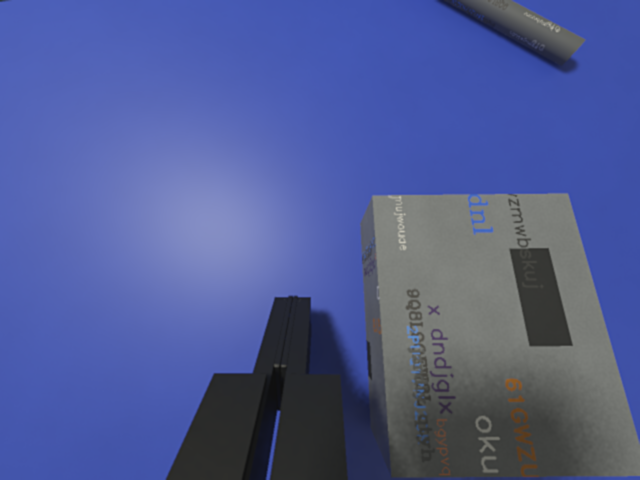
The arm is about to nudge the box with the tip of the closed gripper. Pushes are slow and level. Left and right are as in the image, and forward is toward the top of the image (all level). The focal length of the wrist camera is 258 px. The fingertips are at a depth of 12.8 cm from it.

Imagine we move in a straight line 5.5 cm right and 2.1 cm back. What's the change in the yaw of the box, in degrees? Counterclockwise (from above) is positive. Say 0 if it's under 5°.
17
